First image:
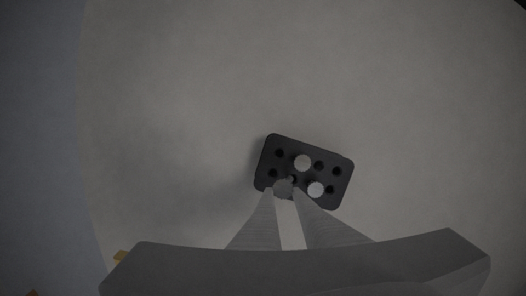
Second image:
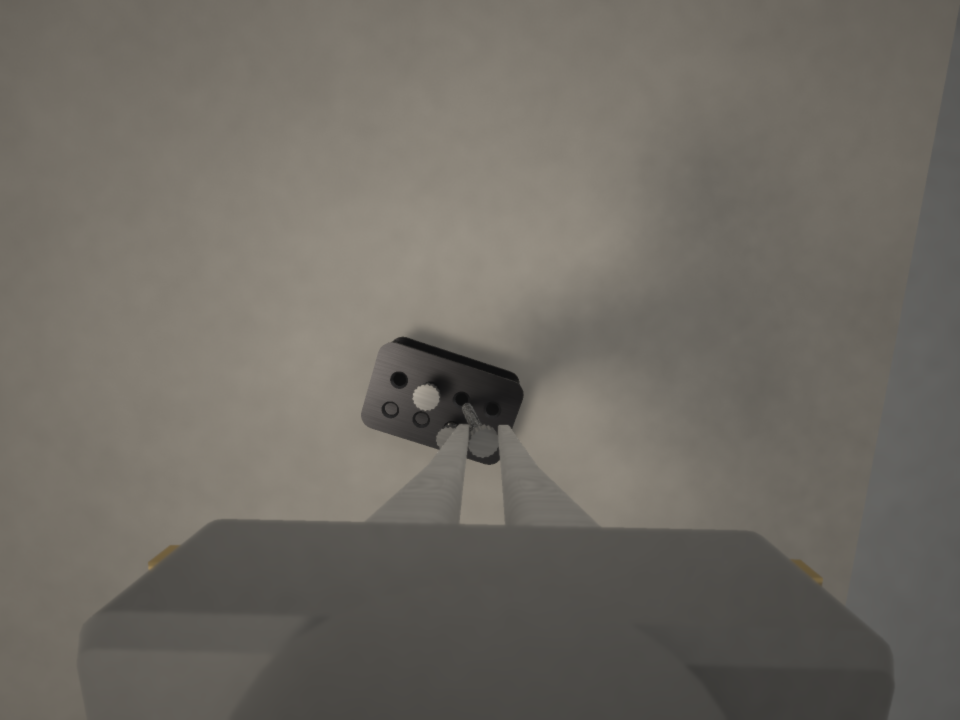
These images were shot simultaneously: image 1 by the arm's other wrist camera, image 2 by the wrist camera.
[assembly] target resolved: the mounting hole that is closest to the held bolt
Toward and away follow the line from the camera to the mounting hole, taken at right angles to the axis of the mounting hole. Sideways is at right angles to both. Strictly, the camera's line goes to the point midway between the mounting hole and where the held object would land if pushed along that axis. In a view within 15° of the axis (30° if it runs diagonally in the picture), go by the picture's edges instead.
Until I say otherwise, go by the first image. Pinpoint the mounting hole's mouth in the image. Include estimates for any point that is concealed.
(292,179)

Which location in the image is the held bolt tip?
(290,178)

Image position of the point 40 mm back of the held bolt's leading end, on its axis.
(282,189)

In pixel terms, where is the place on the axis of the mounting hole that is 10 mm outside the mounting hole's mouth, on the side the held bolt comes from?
(294,182)

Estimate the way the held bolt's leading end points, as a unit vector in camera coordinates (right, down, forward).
[0.24, -0.04, 0.97]

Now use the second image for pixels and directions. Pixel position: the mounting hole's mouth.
(461,400)

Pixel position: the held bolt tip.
(466,407)

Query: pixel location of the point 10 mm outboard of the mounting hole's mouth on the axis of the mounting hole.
(460,405)

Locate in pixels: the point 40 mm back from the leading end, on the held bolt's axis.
(483,442)

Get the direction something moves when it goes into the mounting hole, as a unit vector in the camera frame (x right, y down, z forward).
[0.02, -0.18, 0.98]

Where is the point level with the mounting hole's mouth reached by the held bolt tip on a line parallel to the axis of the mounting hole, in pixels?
(467,404)

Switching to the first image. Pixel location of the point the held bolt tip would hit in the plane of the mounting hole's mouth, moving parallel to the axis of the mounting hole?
(289,176)

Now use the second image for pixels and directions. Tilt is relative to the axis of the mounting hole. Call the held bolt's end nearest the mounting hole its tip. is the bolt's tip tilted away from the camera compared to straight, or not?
no

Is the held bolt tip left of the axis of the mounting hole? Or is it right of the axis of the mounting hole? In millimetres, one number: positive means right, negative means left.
3.8

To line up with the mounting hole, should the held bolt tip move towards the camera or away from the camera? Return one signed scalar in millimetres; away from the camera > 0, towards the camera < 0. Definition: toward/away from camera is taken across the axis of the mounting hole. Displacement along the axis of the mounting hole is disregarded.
-1.7

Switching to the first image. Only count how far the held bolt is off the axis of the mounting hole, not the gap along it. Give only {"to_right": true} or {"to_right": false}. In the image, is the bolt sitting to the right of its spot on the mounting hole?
{"to_right": false}

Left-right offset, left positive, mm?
2.1 mm

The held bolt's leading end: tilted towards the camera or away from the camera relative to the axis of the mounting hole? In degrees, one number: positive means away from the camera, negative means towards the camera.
10

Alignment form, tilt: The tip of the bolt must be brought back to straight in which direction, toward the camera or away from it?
The tip must be brought back 10° toward the camera.
